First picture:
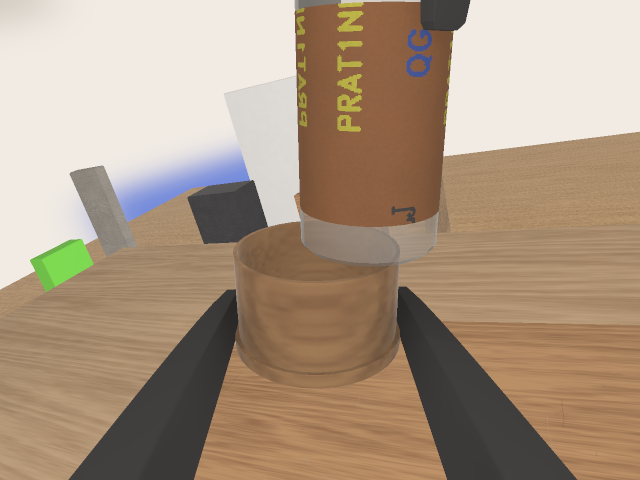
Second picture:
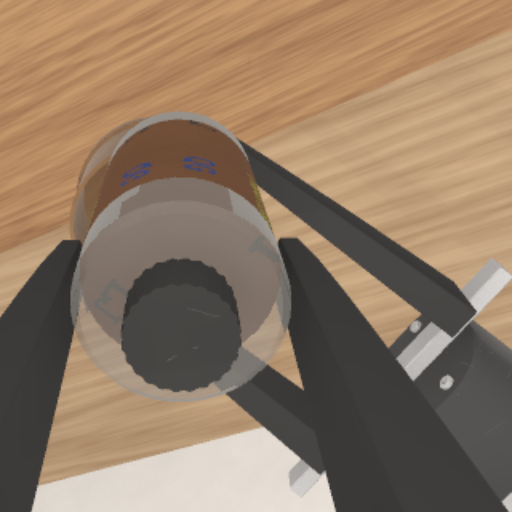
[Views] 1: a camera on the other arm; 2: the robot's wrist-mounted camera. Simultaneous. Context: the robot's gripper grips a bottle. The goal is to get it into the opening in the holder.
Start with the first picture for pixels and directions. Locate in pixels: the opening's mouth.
(316, 246)

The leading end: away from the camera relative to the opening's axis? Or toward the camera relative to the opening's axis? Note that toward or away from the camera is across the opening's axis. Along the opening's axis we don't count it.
Away

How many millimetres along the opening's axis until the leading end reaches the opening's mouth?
0.2 mm

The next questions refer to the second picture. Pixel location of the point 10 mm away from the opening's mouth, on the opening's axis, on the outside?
(153, 238)

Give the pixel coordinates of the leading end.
(179, 180)

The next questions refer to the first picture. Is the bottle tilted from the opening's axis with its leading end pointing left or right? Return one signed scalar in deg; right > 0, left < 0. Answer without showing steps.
0

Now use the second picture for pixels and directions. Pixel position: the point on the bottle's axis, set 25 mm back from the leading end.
(179, 206)

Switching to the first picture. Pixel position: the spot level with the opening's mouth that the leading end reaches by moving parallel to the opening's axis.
(367, 242)

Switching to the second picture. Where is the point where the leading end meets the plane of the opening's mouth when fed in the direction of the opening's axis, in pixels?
(179, 180)

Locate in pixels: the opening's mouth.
(154, 227)

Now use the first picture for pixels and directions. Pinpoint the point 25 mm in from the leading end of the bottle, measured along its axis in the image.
(369, 170)

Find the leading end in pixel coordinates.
(367, 241)

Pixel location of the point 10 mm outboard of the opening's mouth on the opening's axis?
(316, 218)

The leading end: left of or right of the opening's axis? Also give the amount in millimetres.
17.4 mm right
